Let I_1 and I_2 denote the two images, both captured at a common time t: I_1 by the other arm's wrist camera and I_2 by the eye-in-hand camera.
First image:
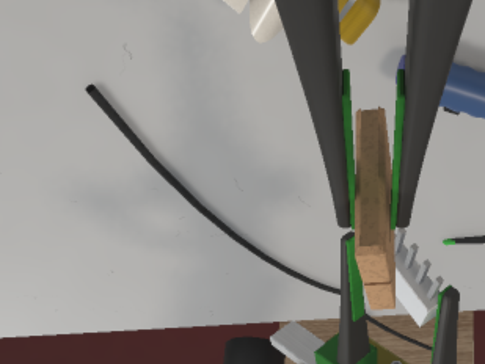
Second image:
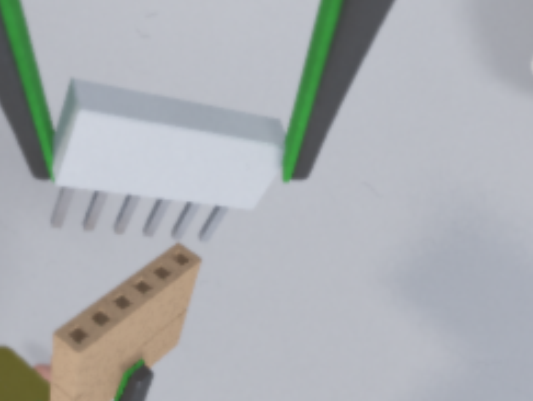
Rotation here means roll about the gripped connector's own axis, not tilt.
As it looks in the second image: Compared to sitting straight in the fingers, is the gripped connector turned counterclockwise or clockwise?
Counterclockwise
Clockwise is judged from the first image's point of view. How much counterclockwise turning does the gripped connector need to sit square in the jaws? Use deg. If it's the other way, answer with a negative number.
13
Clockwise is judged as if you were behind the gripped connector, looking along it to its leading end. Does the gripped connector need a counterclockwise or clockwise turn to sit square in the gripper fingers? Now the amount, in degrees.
Clockwise, 13°
